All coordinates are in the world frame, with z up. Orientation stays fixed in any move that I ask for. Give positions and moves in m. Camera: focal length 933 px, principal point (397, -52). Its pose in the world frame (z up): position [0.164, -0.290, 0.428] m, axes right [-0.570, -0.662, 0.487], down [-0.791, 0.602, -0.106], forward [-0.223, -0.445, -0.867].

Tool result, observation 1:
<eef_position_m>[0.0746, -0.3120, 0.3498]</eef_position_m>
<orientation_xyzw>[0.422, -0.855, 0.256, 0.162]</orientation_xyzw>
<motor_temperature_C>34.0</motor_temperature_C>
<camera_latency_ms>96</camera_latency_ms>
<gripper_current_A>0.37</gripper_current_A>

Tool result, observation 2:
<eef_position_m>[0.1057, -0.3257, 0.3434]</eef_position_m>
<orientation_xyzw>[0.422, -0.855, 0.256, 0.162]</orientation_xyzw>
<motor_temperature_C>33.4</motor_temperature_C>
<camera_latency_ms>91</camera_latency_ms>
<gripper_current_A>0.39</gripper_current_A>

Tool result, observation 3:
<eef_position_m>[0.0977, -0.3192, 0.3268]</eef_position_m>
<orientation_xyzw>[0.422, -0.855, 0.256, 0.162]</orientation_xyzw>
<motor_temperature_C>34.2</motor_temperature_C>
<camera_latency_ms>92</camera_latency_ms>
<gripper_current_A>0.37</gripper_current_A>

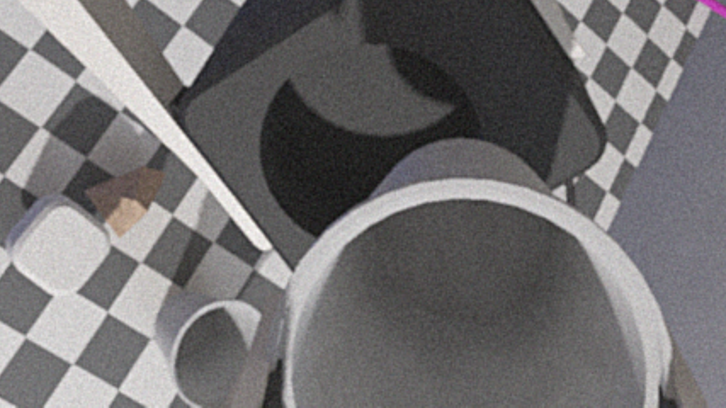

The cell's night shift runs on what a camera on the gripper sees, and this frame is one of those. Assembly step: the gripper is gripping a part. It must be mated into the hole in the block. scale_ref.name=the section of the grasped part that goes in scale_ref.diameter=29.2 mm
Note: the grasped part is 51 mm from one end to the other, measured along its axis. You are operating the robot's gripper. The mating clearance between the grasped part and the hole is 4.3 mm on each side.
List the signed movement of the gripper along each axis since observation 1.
[0.0231, -0.0072, -0.0230]
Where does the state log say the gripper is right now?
[0.0977, -0.3192, 0.3268]
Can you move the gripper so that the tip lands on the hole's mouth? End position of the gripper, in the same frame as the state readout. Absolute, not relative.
[0.1123, -0.3200, 0.3127]
